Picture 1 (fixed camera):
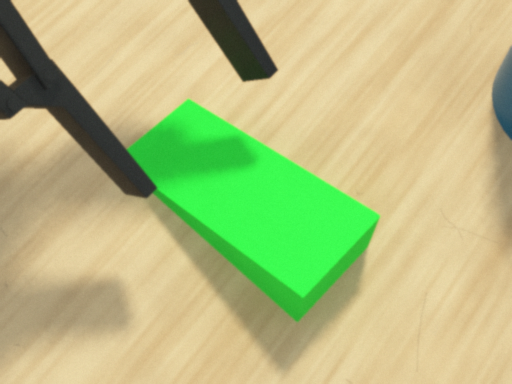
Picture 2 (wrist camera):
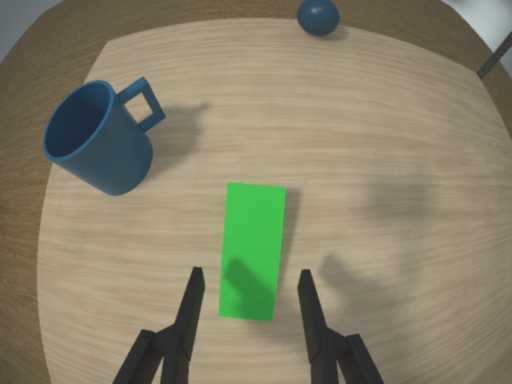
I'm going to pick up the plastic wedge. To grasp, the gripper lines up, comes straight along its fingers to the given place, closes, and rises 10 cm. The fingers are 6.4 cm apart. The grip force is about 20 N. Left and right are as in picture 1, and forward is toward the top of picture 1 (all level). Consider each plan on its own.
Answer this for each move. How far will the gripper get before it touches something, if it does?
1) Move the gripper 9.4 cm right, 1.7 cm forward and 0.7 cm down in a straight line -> All the way
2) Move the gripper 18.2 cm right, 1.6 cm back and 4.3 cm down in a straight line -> About 5.8 cm
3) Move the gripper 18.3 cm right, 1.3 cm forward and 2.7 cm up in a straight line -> About 11.1 cm
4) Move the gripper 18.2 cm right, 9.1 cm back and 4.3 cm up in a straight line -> All the way
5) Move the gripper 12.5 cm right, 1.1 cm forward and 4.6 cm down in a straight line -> About 4.9 cm
